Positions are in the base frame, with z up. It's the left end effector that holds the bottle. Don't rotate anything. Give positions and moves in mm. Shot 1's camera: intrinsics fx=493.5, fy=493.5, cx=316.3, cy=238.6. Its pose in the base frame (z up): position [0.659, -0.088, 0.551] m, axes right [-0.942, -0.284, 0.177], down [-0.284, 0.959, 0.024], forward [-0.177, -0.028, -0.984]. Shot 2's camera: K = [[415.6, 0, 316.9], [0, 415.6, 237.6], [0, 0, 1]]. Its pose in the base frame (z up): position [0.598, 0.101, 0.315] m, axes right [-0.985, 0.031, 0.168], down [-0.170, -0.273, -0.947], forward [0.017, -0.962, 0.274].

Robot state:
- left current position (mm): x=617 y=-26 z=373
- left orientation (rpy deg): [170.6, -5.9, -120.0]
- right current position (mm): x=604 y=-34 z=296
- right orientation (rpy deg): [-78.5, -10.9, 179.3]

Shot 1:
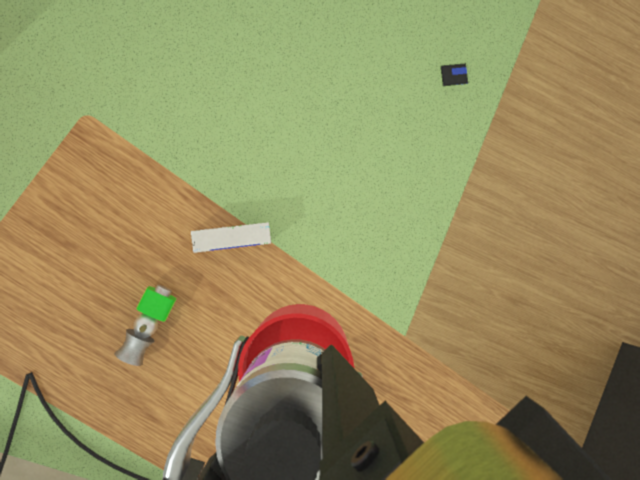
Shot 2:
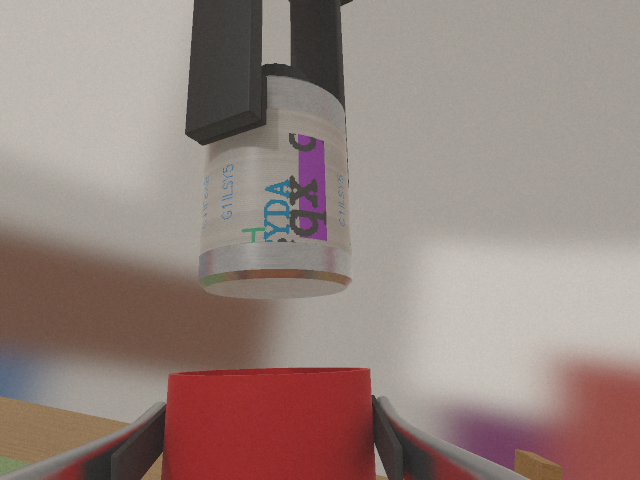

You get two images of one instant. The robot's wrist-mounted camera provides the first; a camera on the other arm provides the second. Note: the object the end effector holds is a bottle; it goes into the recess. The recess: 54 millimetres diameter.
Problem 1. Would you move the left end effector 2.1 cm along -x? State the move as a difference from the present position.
x=-21 y=0 z=0
